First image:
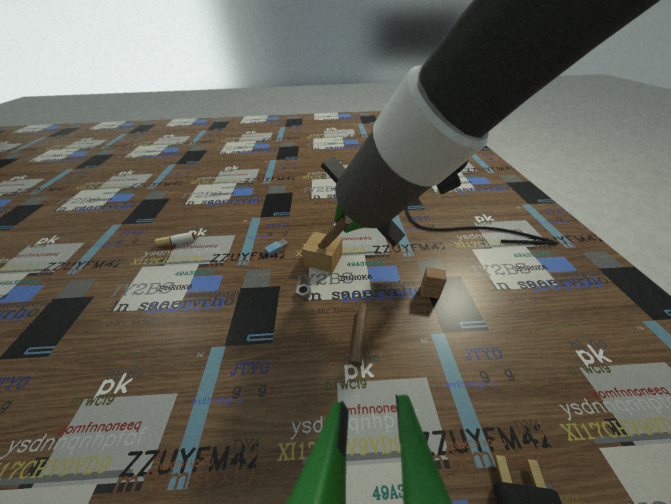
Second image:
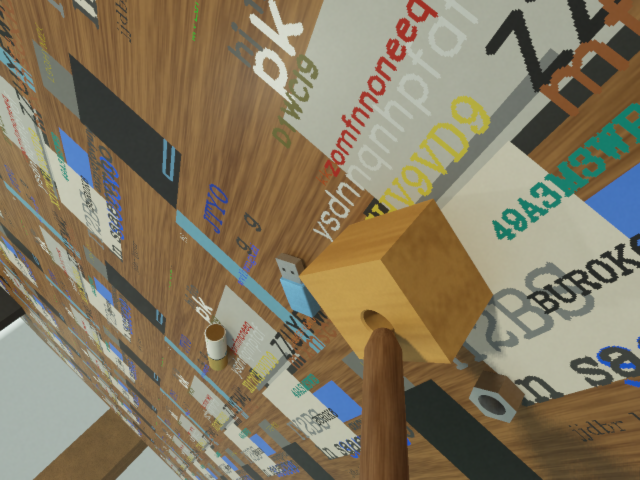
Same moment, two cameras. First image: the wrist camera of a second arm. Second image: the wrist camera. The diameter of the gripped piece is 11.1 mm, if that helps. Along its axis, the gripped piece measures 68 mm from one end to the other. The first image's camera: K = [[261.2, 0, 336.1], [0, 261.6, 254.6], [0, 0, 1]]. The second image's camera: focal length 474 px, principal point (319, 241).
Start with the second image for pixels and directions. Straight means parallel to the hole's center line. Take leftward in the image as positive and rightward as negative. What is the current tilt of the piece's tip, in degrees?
24°

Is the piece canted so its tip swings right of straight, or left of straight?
Left

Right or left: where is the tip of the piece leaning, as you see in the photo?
left

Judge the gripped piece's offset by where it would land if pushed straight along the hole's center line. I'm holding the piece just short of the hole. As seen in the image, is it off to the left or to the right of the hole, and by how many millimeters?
To the right, 3.3 mm

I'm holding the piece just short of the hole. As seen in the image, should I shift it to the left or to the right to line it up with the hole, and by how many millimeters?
To the left, 3.3 mm

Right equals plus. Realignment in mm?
-3.3 mm

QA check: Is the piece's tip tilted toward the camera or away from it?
The tip is tilted 24° away from the camera.

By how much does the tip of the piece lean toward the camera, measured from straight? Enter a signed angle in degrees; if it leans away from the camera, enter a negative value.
-24°

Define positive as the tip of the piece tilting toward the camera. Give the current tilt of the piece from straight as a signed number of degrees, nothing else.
-24
